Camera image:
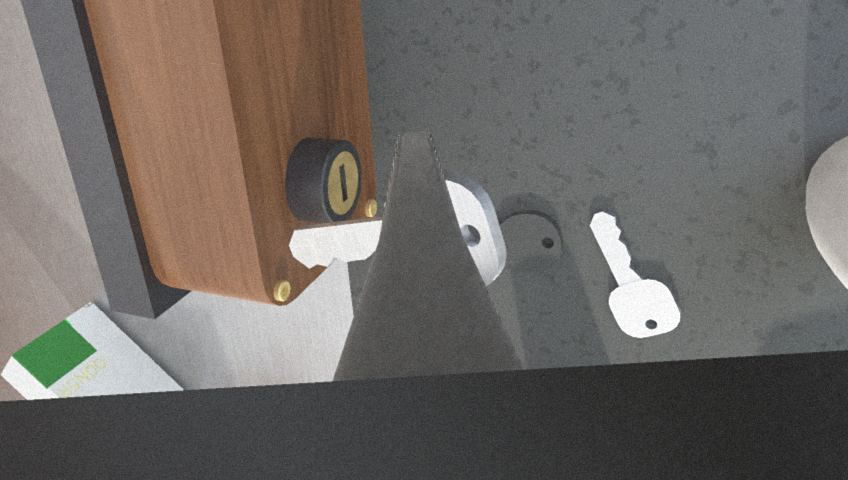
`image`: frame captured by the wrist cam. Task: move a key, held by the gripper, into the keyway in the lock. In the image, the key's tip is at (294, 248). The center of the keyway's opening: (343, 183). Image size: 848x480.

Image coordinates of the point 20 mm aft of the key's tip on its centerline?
(372, 241)

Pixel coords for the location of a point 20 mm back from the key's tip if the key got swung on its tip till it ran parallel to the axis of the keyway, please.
(387, 262)

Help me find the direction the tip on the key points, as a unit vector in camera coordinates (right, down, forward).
[-0.81, 0.07, 0.59]

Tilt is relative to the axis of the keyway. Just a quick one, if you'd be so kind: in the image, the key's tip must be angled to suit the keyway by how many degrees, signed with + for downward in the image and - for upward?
-11°

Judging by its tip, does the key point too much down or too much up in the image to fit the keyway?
down

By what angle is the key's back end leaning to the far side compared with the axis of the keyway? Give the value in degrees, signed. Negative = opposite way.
-16

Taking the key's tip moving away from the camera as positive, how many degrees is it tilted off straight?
16°

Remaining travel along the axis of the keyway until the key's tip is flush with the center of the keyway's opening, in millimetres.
2 mm

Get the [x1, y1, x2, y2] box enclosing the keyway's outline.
[338, 163, 347, 202]

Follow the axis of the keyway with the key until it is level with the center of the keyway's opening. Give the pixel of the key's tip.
(286, 247)

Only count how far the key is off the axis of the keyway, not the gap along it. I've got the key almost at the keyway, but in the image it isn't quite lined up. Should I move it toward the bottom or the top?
top

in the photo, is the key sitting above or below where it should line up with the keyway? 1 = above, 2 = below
2

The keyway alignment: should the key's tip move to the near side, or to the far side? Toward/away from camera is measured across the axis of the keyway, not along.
Far side

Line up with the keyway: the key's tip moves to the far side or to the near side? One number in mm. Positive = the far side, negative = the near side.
21

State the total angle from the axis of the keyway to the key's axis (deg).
19
